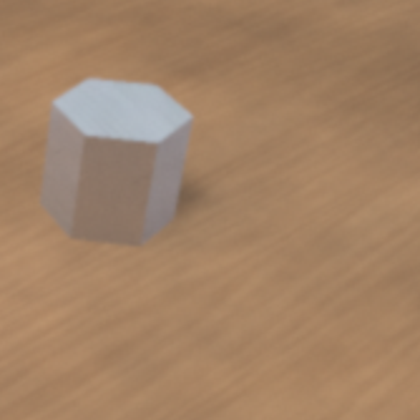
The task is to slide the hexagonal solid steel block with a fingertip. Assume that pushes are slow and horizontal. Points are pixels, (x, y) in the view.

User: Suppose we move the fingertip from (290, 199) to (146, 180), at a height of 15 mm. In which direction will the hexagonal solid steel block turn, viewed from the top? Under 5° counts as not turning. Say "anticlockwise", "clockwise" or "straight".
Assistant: straight
